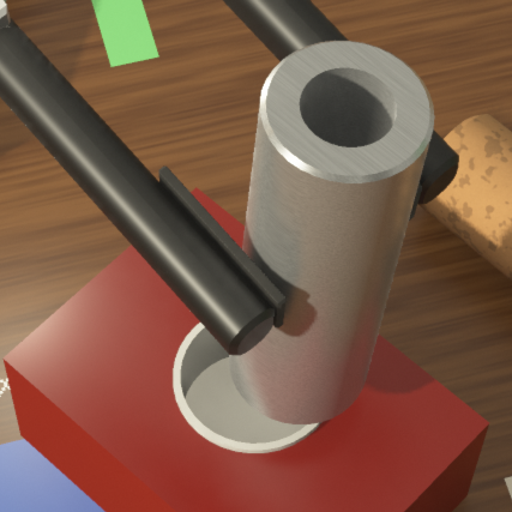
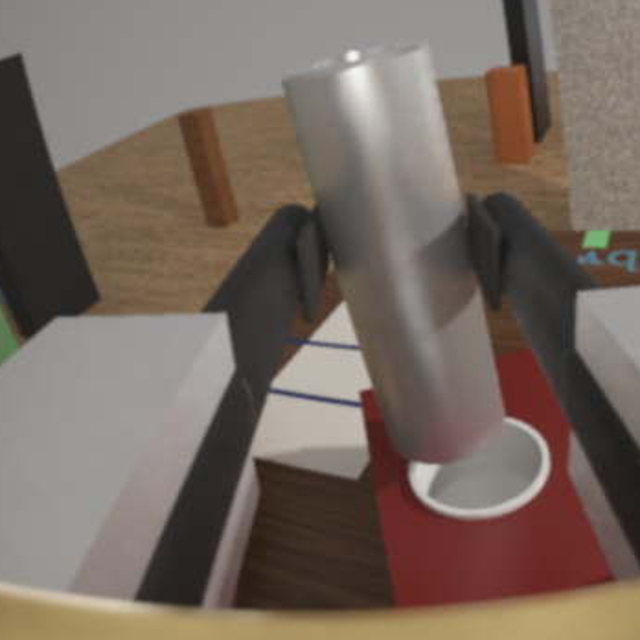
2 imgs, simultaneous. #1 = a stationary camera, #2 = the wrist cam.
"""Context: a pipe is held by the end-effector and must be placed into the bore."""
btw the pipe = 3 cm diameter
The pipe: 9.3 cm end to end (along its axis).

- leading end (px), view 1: (298, 362)
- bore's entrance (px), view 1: (254, 375)
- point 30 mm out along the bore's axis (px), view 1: (257, 309)
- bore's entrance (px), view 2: (478, 461)
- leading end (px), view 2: (446, 423)
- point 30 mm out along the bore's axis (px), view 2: (462, 369)
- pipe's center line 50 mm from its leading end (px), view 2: (400, 249)
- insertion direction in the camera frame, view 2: [0.15, 0.91, 0.39]
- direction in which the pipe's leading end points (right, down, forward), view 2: [0.20, 0.91, 0.37]
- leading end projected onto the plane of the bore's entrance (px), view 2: (451, 448)
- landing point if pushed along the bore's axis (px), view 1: (296, 380)

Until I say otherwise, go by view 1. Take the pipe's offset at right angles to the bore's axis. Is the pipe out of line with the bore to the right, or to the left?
right

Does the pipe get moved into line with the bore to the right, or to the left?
left

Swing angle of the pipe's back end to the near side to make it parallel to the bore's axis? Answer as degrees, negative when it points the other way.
1

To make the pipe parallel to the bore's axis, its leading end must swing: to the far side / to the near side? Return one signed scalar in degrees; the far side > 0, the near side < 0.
1

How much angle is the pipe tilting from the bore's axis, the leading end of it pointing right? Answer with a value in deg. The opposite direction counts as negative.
-3

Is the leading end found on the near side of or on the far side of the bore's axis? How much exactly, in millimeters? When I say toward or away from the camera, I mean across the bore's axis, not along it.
near side, 0.6 mm

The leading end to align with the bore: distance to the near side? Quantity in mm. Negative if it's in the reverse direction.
-0.6
